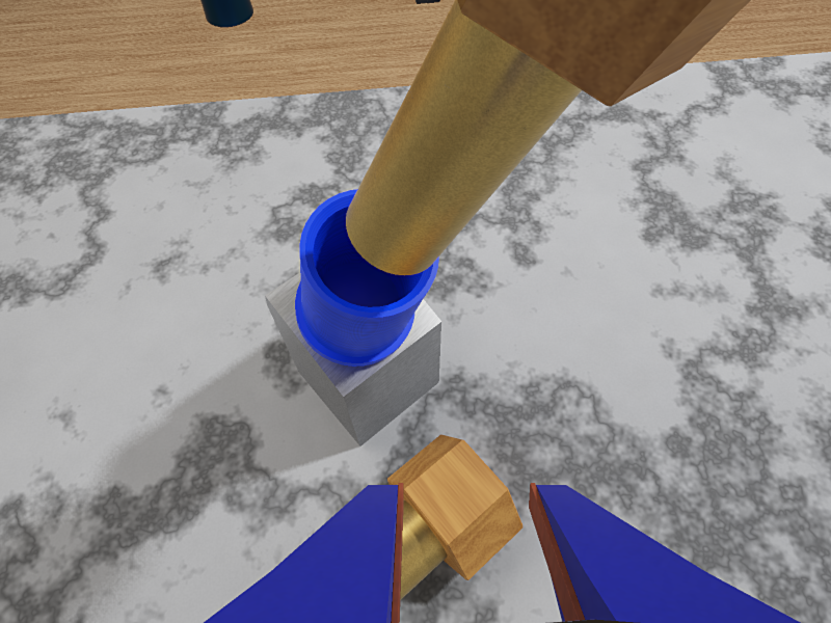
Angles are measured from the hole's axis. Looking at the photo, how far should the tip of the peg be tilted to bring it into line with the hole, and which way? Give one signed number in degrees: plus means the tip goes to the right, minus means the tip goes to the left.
10°
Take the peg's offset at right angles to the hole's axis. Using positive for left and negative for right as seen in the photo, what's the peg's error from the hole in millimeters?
-3.6 mm
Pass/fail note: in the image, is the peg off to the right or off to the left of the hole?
Off to the right
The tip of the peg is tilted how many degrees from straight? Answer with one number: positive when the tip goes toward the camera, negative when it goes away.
+12°
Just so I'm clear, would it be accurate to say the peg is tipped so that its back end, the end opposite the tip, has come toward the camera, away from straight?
No
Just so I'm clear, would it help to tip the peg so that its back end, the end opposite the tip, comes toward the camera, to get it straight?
Yes
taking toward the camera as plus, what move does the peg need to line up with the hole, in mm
-0.6 mm
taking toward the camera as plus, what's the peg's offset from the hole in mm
+0.6 mm
